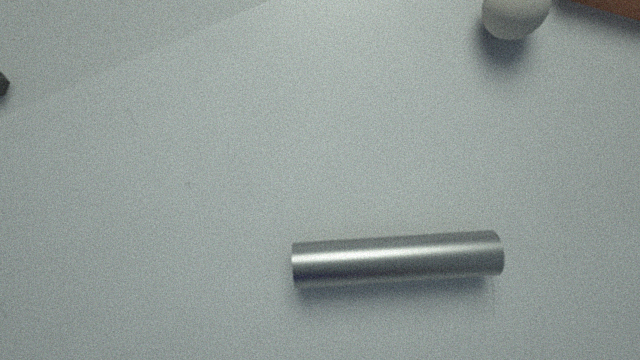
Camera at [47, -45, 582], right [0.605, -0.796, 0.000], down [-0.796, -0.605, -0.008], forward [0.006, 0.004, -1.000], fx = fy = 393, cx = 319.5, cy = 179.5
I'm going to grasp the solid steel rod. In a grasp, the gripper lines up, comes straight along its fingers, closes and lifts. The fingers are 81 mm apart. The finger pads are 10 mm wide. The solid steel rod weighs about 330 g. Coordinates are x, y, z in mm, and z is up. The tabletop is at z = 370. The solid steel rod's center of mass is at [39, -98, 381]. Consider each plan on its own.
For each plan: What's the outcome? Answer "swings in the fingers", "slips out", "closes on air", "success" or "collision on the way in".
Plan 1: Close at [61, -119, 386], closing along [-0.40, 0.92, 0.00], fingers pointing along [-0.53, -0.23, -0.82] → slips out
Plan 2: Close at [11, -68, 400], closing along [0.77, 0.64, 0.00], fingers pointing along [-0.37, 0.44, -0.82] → closes on air
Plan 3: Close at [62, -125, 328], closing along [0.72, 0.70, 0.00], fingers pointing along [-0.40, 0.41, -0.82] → collision on the way in
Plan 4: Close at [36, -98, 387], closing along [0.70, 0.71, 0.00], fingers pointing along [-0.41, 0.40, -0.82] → success
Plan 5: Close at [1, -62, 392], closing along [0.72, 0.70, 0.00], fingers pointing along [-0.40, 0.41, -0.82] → slips out
